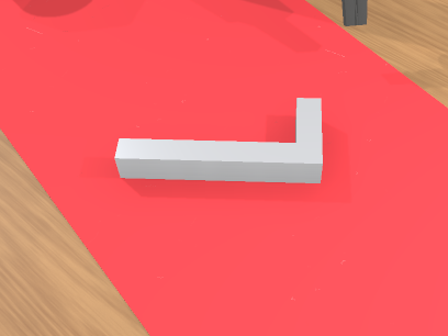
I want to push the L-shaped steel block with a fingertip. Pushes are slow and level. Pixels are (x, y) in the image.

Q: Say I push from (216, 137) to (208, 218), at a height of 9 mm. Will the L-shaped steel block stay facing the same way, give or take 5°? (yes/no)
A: no
